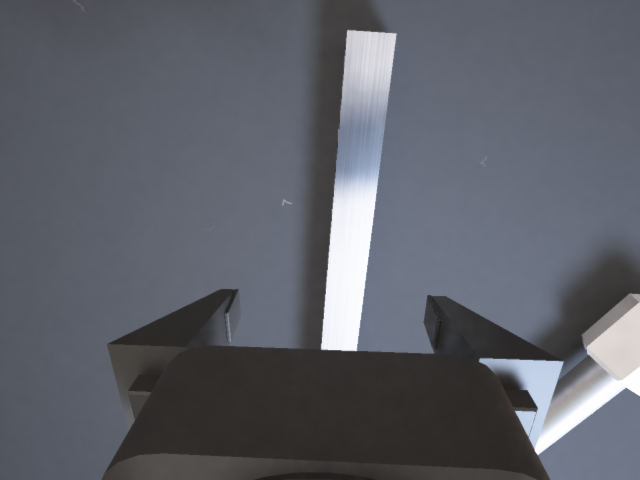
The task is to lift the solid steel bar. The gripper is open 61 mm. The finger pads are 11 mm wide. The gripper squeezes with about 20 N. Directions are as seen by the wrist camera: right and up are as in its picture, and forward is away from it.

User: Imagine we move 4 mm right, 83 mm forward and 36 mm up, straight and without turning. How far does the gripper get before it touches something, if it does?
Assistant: All the way
